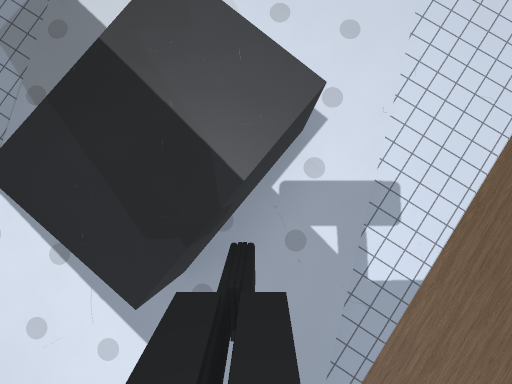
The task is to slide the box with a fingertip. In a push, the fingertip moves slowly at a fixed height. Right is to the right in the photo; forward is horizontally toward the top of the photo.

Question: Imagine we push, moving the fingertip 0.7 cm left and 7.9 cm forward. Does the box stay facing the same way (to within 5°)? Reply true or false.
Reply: false
